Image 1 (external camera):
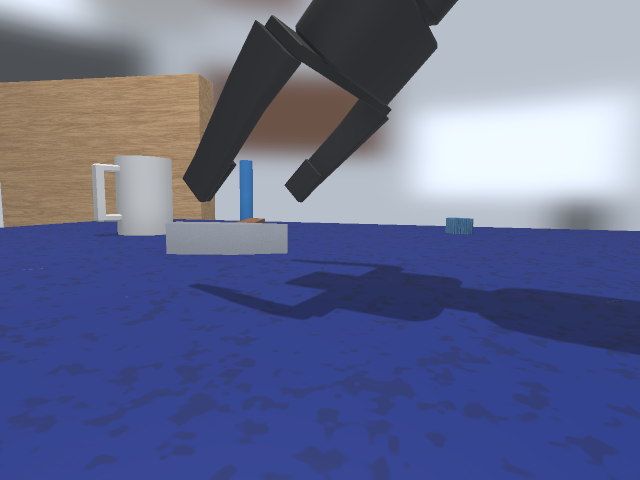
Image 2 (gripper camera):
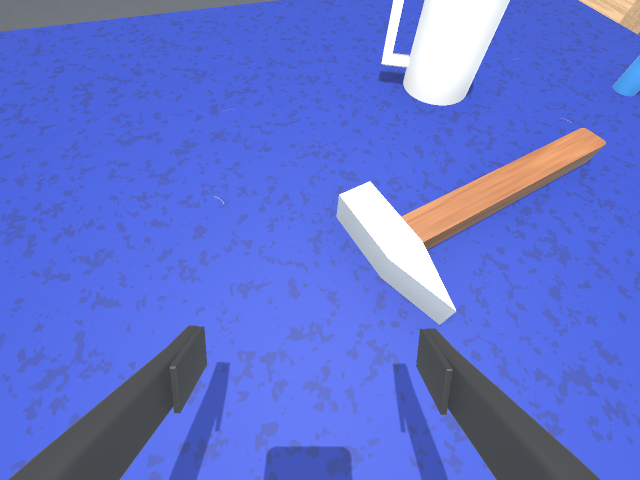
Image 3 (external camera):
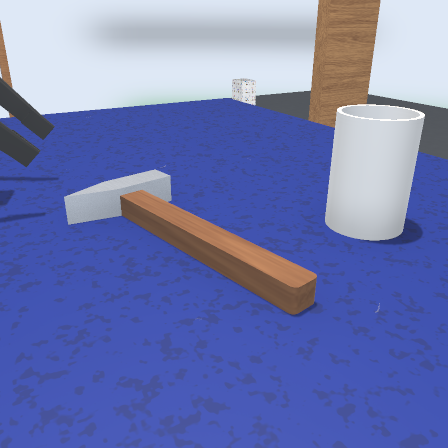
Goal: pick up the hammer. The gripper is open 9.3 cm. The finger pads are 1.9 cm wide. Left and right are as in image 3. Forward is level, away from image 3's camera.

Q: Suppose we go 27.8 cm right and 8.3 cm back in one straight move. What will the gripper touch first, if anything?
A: Nothing
